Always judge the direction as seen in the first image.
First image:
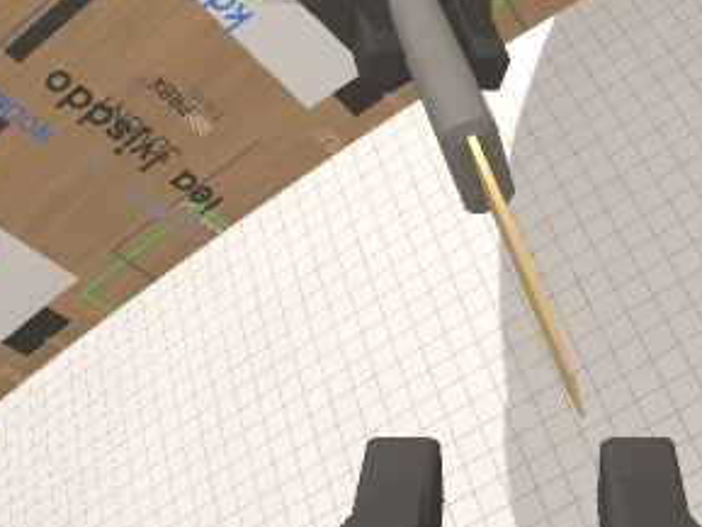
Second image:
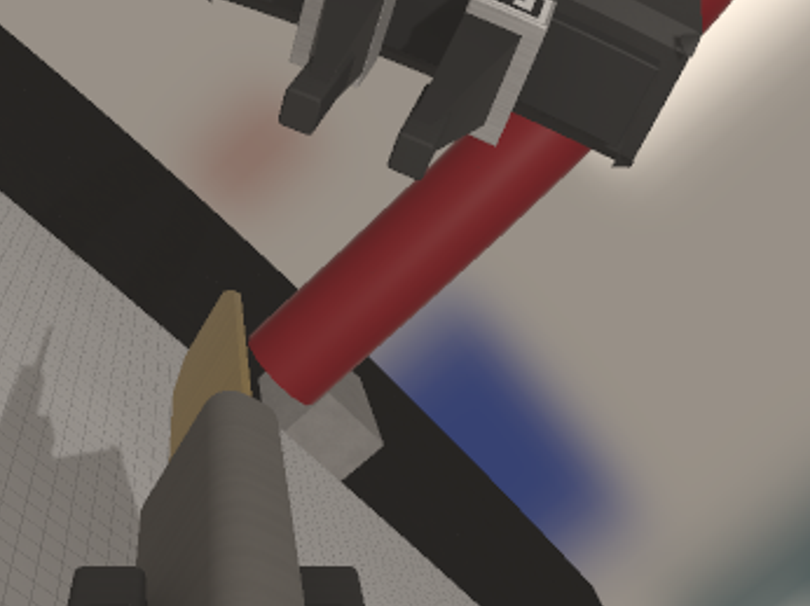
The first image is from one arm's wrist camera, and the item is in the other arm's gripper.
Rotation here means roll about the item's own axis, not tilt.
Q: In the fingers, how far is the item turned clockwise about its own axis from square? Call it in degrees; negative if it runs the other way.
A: -29.0

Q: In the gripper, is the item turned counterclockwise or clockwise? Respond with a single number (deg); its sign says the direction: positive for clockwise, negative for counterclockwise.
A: -29.0
